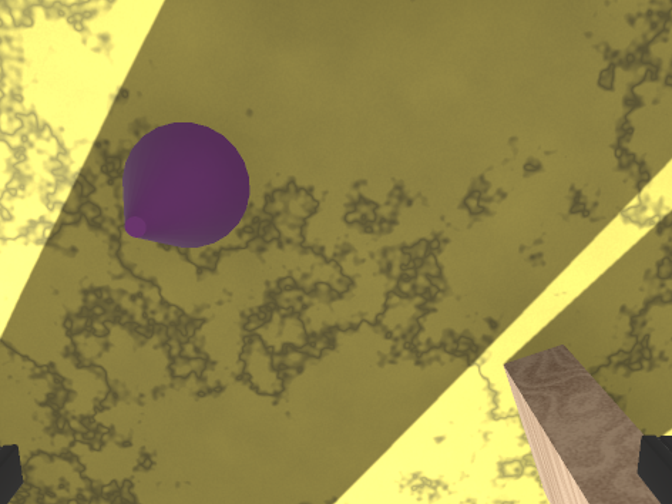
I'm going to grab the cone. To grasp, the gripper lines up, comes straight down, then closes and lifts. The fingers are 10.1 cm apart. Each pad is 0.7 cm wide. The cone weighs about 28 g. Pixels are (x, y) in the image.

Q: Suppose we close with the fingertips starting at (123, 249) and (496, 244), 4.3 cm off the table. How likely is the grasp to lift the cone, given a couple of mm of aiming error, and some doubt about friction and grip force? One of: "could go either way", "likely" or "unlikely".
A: unlikely
